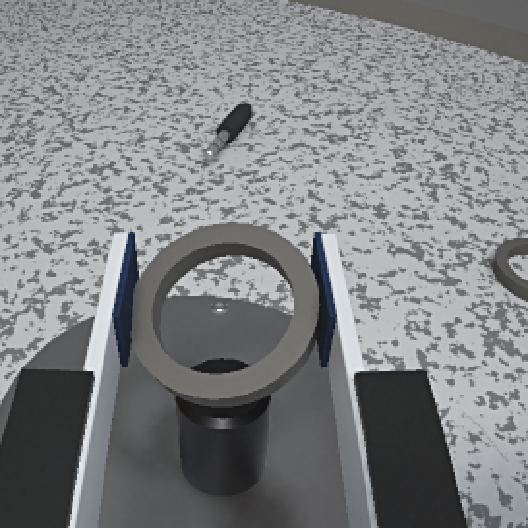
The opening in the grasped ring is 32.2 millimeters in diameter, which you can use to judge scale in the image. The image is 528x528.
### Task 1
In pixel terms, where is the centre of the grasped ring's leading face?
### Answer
(227, 317)
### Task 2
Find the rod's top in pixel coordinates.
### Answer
(222, 387)
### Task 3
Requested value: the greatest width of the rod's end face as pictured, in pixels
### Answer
82 px
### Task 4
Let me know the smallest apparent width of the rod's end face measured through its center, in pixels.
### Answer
60 px
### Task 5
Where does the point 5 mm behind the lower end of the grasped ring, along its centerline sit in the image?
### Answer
(222, 307)
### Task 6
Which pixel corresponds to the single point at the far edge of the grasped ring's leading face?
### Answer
(219, 238)
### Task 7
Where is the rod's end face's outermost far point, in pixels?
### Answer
(223, 358)
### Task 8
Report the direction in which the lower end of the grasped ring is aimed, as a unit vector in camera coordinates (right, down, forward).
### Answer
[0.21, 0.52, 0.83]
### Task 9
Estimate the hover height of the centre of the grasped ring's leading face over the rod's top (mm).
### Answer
27 mm
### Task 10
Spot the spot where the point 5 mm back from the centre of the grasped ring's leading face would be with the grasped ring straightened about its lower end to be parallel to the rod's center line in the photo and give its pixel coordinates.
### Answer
(227, 300)
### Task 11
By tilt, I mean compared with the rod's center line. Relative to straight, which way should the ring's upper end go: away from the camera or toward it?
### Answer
Its upper end should go away from the camera.
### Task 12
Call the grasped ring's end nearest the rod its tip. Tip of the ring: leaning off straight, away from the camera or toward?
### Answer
Away
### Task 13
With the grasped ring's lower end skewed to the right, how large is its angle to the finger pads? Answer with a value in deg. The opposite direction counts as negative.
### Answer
12
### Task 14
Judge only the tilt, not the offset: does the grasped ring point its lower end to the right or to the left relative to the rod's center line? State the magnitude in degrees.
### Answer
Right, 12 degrees
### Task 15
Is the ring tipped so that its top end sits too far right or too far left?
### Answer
left
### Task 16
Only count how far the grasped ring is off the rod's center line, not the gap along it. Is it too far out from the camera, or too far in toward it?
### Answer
Too far in toward the camera, 3 mm.
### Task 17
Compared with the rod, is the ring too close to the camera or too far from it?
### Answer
Too close
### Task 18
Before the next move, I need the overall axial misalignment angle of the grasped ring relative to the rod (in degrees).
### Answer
26 degrees
